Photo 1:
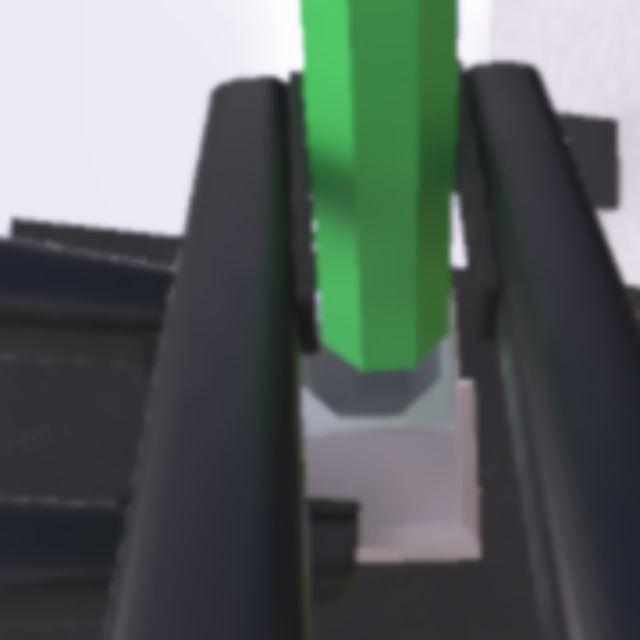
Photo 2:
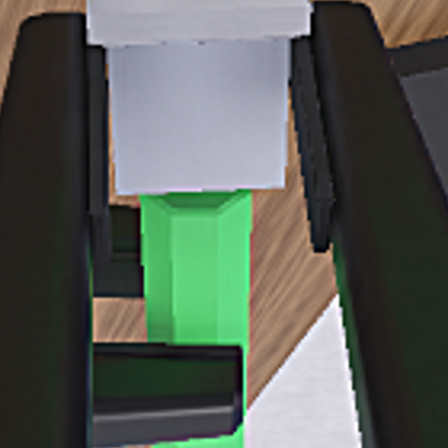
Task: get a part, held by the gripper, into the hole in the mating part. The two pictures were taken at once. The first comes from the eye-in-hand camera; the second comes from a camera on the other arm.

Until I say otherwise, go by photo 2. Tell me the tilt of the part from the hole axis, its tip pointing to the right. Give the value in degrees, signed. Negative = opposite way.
0
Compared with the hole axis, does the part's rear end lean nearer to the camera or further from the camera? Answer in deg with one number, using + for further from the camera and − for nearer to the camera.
+3
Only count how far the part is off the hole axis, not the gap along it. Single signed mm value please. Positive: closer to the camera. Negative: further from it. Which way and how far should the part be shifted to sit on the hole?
2
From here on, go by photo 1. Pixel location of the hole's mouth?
[370, 356]
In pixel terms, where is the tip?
[384, 319]
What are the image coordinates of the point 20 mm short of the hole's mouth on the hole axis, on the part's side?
[352, 223]
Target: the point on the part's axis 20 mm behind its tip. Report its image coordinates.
[381, 176]
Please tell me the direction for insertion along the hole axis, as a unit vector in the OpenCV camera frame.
[0.05, 0.70, 0.71]
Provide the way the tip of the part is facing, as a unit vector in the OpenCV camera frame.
[-0.01, 0.71, 0.71]
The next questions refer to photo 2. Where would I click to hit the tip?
[196, 171]
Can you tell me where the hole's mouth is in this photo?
[196, 138]
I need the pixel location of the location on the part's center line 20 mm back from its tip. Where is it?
[197, 295]
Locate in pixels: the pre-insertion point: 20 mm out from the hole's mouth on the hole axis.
[198, 278]
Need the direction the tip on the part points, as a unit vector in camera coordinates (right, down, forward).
[-0.01, -0.78, -0.62]
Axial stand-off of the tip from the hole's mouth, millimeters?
6 mm
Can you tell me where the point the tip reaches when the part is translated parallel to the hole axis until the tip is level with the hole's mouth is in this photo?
[195, 127]
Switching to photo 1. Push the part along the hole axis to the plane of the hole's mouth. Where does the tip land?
[388, 355]
